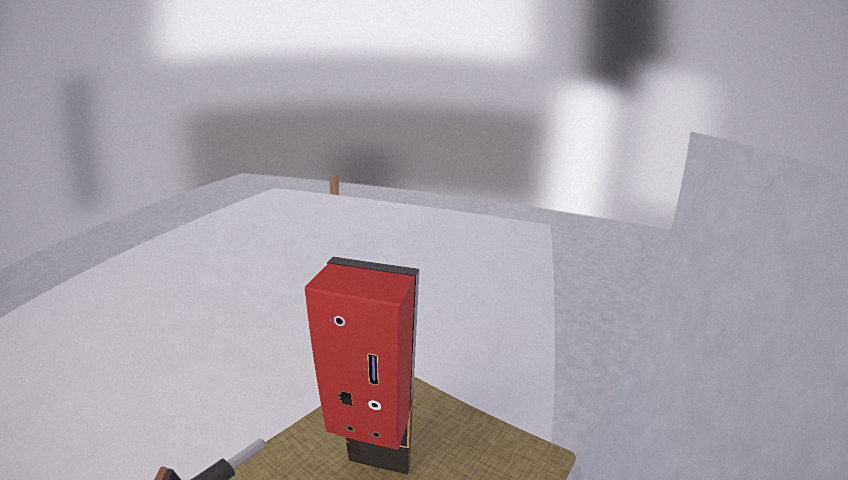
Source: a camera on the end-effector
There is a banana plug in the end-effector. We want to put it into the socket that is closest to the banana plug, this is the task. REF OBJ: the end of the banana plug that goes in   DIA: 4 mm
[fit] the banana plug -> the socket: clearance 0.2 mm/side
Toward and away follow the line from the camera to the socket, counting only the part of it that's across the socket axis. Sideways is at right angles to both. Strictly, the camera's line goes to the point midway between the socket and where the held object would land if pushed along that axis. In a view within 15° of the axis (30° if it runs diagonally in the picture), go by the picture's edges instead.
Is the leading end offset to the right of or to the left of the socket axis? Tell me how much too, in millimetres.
Right, 3.2 mm
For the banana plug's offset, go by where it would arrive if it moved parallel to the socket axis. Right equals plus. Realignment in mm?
-3.2 mm
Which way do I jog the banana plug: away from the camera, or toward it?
away
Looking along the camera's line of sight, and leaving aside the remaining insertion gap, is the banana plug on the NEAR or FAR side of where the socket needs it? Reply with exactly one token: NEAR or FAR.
NEAR
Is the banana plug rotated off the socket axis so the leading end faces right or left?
Right
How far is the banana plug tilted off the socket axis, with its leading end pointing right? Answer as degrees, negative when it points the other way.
17
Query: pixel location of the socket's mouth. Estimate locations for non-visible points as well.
(339,321)
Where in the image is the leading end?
(263,441)
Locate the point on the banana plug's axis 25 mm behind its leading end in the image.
(214,476)
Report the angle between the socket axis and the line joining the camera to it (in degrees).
42°
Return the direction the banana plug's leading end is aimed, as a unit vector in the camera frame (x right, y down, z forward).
[0.46, -0.21, 0.86]
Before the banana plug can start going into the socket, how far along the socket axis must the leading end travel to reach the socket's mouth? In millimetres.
87.7 mm
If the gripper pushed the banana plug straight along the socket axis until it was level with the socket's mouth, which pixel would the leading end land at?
(345,321)
